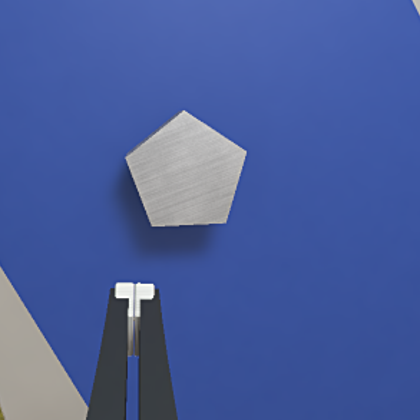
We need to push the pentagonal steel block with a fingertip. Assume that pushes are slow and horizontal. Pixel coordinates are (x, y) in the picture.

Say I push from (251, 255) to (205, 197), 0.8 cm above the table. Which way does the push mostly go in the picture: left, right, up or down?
up

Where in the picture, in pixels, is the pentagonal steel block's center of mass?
(183, 171)

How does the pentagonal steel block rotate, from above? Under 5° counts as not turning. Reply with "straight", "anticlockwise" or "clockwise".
straight
